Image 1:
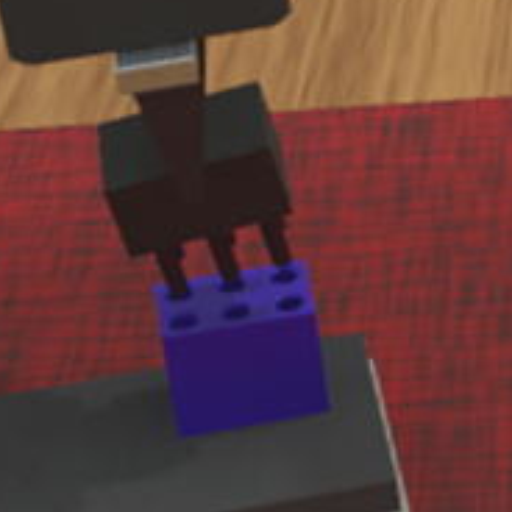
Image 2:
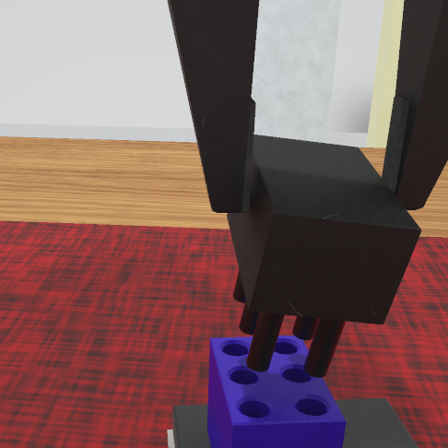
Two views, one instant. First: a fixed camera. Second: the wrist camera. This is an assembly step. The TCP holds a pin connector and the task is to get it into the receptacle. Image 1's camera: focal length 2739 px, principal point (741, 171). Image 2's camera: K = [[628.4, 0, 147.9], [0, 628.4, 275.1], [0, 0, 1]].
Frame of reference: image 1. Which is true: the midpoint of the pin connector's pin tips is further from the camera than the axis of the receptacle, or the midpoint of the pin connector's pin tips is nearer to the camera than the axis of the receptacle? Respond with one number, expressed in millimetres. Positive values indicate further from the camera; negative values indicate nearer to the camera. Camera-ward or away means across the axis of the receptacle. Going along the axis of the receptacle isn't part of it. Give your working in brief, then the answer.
Image 1: leading end at (228, 258), receptacle at (233, 297)
Image 2: leading end at (276, 330), receptacle at (270, 373)
Let g be the gap along the axis, d the offset away from image 1's camera, and s the offset to the right in image 1
s ≈ 0.3 mm
In image 1 it looks 8.9 mm out along the axis: 0.85 g + 0.53 d = 8.9
In image 2 it looks 0.5 mm across the axis (right is positive): -0.97 d - 0.25 s = 0.5
Solving: g = 10.8 mm, d = -0.6 mm
So: -0.6
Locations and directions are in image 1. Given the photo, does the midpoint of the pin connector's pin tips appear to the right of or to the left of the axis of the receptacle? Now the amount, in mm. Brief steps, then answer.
Leading end at (228, 258), receptacle at (233, 297)
Gap along the axis ≈ 10.9 mm
Pushed straight in, it lands at (235, 298)
Its miss has a component of 1.5 px to the right
Scale that way ≈ 4.41 px/mm
Offset = 1.5 / 4.41 = 0.3 mm
So: 0.3 mm right
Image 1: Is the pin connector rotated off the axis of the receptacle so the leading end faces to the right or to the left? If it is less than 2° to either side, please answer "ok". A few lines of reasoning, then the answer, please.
Leading end at (228, 258)
10 mm back along its center line: (216, 226)
If it were straight, that would be at (222, 221)
The difference has a component of 6.8 px to the left
At about 4.49 px/mm, that's 6.8 / 4.49 = 1.5 mm
Its top leans asin(1.5 / 10) = 9° that way, so its leading end points to the right
So: Right
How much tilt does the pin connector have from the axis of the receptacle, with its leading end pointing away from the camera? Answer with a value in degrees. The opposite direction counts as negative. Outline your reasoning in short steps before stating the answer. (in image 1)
Leading end at (228, 258)
10 mm back along its center line: (216, 226)
If it were straight, that would be at (222, 221)
The difference has a component of 3.0 px nearer to the camera
At about 2.25 px/mm, that's 3.0 / 2.25 = 1.3 mm
Its top leans asin(1.3 / 10) = 7° that way, so its leading end points further from the camera
So: 7
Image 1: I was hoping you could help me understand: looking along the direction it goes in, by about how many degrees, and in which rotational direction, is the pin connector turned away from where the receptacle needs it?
2° clockwise
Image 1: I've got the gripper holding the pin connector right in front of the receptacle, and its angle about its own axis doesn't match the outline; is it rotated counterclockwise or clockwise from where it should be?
It's rotated 2° clockwise from where it should be.
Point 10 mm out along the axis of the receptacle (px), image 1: (227, 260)
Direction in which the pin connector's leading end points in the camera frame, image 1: [0.16, 0.75, 0.64]
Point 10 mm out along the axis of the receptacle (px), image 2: (273, 335)
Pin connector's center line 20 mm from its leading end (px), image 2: (299, 253)
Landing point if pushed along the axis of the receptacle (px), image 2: (272, 373)
